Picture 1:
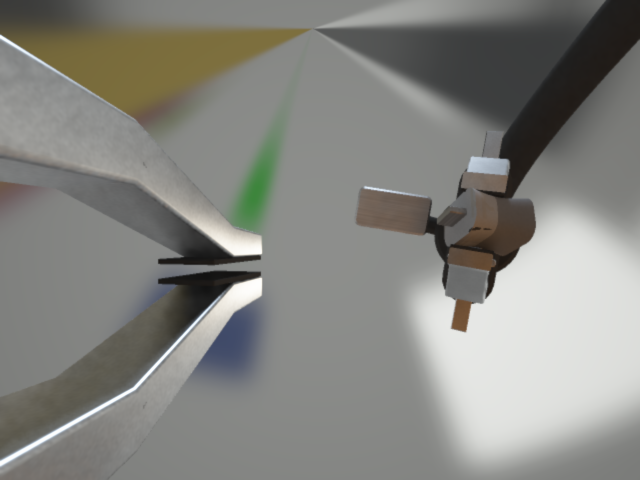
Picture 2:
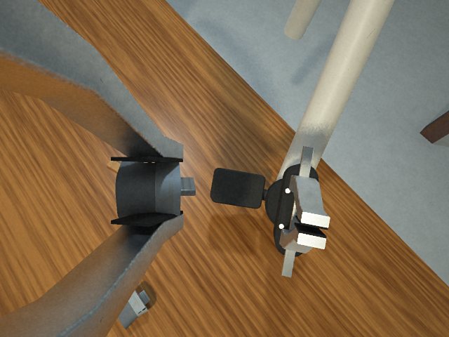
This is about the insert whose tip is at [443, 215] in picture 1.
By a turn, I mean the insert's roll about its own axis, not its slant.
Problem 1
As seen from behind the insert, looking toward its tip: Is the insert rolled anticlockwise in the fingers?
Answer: No
